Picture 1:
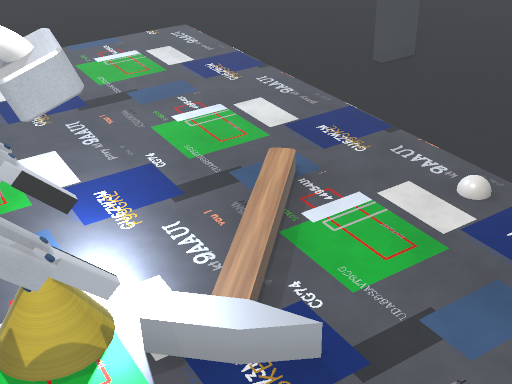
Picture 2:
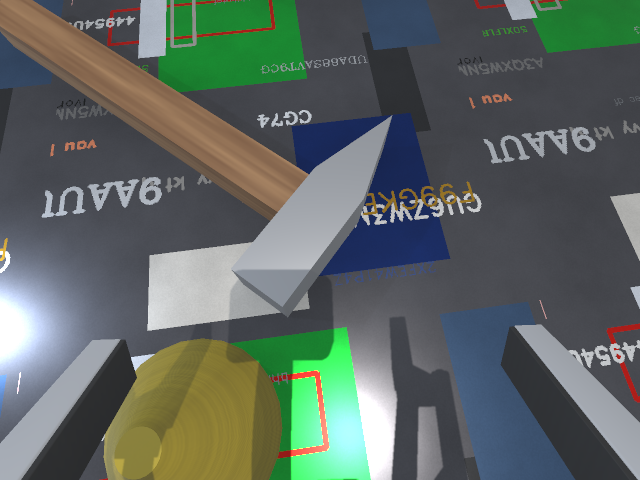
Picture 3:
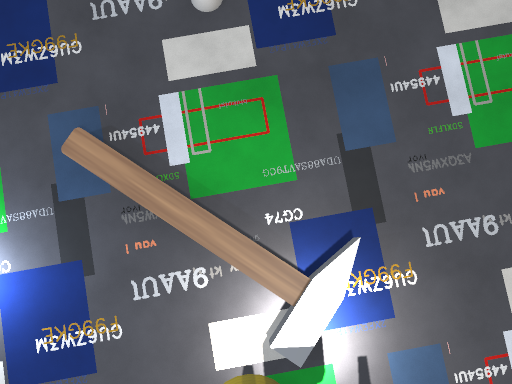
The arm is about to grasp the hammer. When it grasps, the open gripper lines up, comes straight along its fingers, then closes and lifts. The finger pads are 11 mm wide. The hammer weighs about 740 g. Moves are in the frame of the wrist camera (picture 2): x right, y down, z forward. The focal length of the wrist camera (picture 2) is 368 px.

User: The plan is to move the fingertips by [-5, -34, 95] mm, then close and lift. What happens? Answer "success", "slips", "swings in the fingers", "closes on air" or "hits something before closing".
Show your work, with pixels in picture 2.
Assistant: Open fingertips: [221, 225] and [395, 219]
Their height above the table: 31 mm
Way in: clear.
The fingers overlap it by 4 mm from their tips.
They meet a corner or a slope.
That's too steep for friction to hold.
Answer: slips
